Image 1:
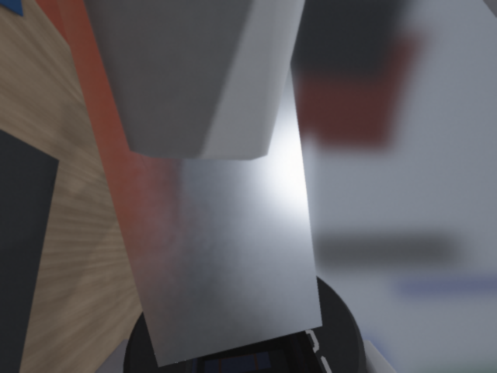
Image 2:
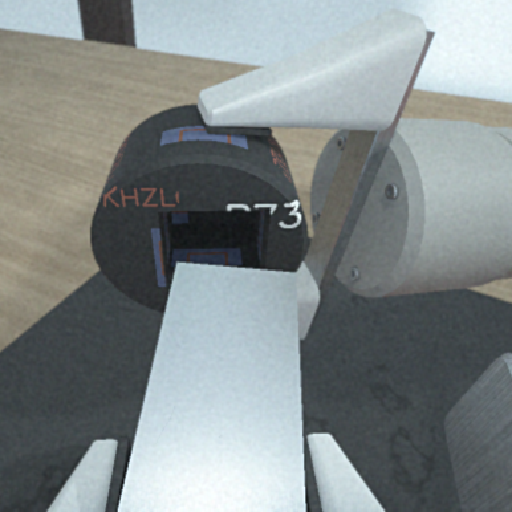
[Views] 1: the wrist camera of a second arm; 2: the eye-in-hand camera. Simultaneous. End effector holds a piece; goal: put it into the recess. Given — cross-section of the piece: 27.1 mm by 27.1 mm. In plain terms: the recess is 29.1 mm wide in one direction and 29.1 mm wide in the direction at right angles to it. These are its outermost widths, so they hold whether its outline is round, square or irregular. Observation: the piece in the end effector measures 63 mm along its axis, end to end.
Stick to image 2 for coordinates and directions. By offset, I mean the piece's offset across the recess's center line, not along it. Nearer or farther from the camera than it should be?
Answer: farther

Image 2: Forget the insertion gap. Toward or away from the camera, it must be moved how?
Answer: Toward the camera

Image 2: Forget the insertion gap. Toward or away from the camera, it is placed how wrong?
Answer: Too far away from the camera

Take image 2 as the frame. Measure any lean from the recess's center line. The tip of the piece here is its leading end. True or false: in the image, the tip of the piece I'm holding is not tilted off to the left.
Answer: True

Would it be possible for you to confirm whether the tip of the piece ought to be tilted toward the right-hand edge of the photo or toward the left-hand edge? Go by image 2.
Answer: It ought to be tilted toward the left-hand edge.

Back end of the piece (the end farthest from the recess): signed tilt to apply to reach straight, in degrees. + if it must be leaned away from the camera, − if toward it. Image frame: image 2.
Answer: -6.9°

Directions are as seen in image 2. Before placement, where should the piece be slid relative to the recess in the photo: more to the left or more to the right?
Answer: It should be slid more to the left.

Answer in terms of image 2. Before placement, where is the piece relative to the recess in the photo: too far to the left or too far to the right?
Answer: It's too far to the right.

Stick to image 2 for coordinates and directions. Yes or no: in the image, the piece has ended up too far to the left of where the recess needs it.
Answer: No
